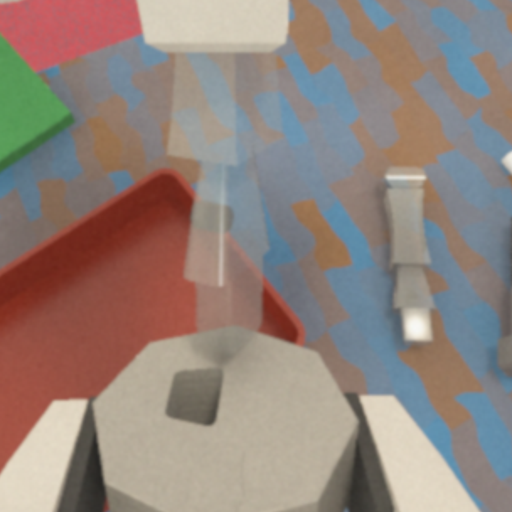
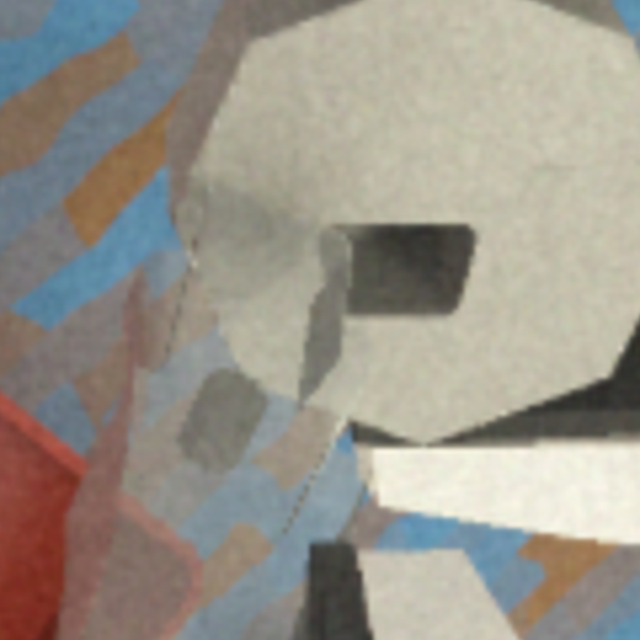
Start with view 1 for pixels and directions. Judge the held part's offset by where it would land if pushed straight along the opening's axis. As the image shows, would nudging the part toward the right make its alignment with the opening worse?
Yes
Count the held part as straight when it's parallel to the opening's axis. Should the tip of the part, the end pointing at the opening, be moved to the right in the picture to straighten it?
Yes
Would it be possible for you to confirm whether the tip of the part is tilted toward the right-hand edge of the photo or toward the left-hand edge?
It is tilted toward the left-hand edge.
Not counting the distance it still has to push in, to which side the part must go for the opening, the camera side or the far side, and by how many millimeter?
To the camera side, 9 mm.
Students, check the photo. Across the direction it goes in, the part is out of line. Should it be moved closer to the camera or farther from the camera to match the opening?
Closer
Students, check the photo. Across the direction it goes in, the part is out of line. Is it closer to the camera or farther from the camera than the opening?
Farther
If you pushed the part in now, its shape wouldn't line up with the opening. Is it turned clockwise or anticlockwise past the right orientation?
It's turned clockwise past it.
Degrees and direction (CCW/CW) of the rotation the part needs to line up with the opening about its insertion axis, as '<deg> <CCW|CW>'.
22.0 CCW
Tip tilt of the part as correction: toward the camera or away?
As correction, the tip should be tilted 8.4° away from the camera.
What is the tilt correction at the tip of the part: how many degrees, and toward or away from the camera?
8.4° away from the camera
